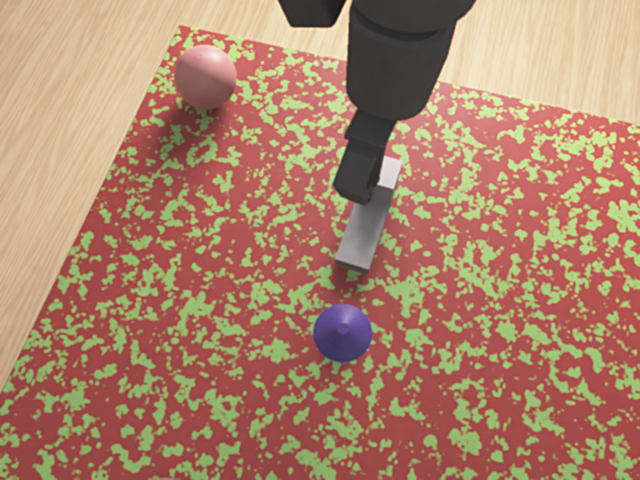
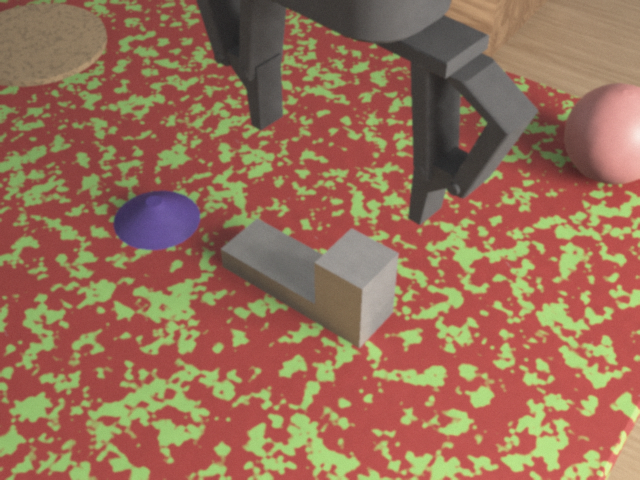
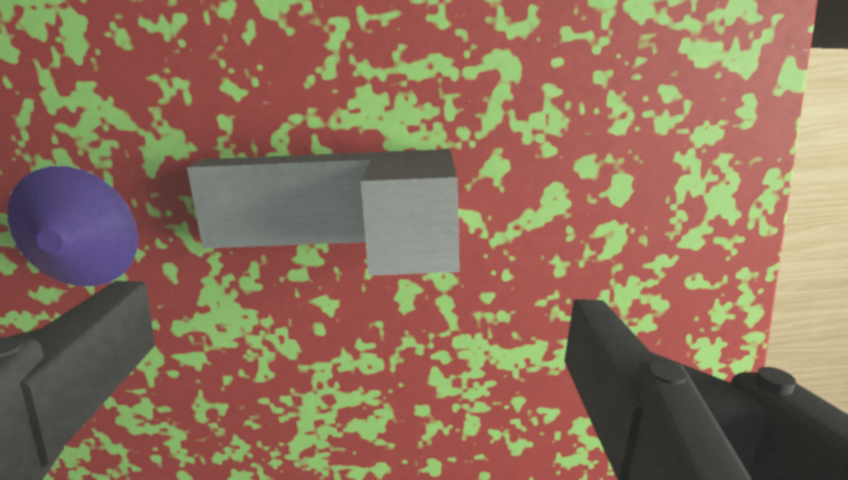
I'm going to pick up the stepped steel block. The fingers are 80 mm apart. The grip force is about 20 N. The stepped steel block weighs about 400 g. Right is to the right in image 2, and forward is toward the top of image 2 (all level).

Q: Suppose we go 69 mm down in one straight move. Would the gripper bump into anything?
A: No
